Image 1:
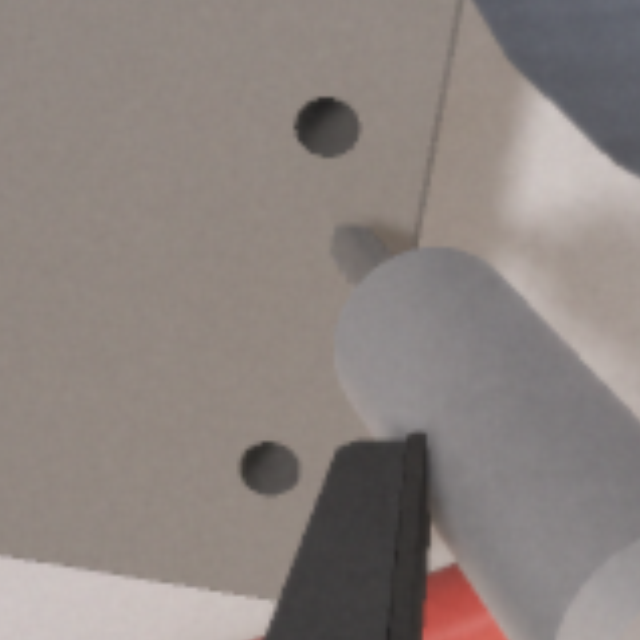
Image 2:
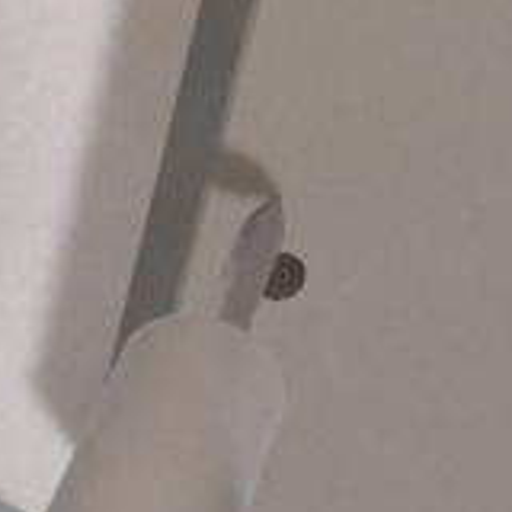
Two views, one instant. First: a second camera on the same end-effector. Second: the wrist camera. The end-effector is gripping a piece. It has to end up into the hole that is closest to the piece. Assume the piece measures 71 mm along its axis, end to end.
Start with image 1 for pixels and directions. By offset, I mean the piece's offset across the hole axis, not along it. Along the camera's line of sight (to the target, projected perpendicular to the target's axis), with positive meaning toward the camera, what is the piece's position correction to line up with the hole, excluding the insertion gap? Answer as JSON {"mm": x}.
{"mm": 7.7}

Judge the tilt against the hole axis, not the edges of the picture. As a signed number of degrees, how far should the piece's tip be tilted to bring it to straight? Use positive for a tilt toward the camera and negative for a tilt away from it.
+13°

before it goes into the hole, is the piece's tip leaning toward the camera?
no

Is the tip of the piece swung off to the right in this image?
No.
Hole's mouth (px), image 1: [327, 127]
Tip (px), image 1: [337, 227]
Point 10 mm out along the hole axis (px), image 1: [314, 186]
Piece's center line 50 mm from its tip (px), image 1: [549, 492]
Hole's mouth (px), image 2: [278, 276]
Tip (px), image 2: [278, 195]
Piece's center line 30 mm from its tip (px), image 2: [184, 423]
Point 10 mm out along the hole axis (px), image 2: [291, 336]
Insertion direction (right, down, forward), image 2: [-0.02, -0.46, 0.89]
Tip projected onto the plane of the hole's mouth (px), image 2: [278, 193]
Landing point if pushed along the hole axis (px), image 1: [338, 226]

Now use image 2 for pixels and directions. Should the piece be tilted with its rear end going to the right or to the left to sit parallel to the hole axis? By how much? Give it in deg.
Right, 20°

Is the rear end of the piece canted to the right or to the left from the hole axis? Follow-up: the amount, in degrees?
Left, 20°

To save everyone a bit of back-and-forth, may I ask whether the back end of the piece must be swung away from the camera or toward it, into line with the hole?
Toward
